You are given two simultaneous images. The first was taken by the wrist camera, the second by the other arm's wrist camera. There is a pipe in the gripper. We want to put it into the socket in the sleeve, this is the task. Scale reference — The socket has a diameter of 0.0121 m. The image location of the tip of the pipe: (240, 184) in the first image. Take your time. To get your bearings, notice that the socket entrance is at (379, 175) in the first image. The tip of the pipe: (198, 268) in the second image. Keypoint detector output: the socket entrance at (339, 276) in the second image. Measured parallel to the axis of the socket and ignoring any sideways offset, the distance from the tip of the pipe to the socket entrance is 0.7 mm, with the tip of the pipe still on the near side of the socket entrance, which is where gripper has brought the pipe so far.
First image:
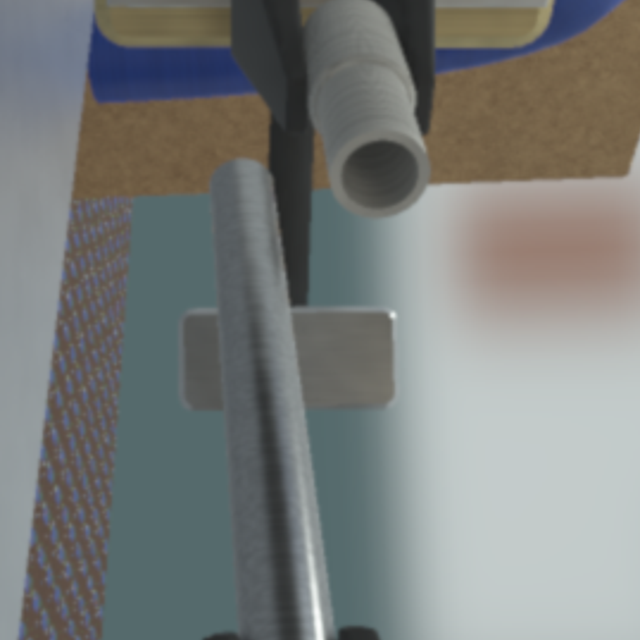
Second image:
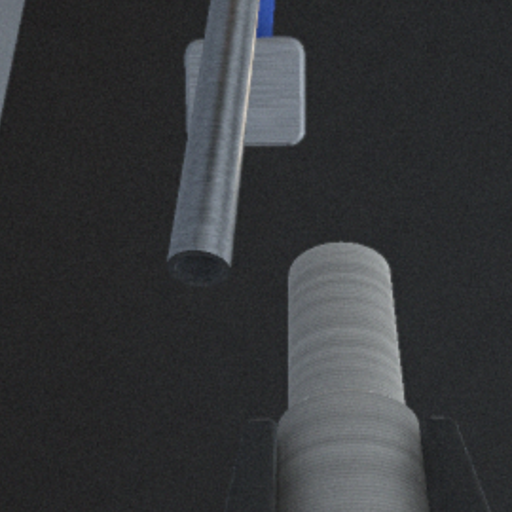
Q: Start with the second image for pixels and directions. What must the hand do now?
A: Tilt the pipe's back end 2 deg left and 7 deg away from the camera, pivoting on its leading end. Move the pipe 21 mm right. Then push it straight in.
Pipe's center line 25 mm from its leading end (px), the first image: (251, 292)
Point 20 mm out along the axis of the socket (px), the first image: (397, 244)
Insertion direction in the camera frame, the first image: [0.00, -0.55, 0.84]
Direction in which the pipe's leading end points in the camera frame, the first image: [-0.04, -0.64, 0.76]
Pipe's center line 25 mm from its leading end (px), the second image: (215, 146)
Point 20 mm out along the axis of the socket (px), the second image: (334, 185)
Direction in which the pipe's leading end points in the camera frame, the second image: [-0.04, 0.72, -0.69]
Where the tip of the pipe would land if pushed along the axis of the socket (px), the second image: (198, 272)
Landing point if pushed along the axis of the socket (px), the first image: (240, 182)

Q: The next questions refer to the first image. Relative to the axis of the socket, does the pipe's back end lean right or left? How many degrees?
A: 1 deg right

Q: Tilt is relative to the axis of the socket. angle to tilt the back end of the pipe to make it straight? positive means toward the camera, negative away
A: +7°
